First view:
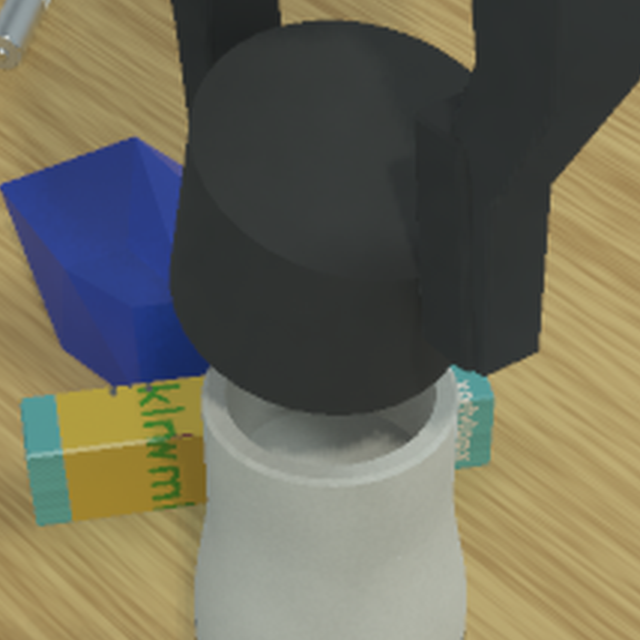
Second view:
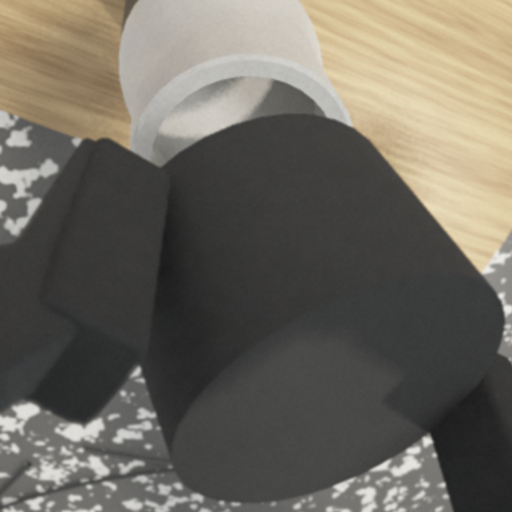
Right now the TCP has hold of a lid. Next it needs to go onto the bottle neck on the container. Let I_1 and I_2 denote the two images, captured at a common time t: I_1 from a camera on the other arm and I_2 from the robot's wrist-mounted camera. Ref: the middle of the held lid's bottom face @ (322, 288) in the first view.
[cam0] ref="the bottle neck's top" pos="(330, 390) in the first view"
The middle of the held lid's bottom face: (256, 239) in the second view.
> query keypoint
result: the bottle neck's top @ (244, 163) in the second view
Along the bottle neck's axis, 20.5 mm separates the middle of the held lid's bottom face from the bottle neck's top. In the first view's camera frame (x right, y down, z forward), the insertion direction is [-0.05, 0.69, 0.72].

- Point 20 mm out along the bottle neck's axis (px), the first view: (330, 287)
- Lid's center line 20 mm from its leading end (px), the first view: (345, 198)
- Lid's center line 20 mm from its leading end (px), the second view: (313, 341)
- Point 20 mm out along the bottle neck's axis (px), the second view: (261, 229)
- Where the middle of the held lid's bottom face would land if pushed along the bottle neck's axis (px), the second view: (240, 170)
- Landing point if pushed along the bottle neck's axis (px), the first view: (322, 394)

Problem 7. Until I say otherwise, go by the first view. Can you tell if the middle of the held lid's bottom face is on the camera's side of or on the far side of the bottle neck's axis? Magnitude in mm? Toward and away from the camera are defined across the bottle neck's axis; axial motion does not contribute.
0.8 mm to the camera's side

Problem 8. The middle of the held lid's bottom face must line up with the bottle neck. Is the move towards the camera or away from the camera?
Away

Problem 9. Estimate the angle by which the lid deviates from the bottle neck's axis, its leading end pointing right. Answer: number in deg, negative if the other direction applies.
-9

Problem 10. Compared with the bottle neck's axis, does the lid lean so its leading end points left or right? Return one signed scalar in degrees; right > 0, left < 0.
-9

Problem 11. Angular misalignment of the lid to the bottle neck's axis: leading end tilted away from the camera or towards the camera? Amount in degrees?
13° away

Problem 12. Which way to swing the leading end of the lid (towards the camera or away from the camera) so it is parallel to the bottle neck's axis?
Towards

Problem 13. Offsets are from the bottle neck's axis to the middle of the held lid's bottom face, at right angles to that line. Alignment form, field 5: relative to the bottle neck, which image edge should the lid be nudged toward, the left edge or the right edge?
Right edge

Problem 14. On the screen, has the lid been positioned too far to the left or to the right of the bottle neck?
It has been positioned too far to the left.

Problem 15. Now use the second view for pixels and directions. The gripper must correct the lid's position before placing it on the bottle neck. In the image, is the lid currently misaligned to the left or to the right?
To the left

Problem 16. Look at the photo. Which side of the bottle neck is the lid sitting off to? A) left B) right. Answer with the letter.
A
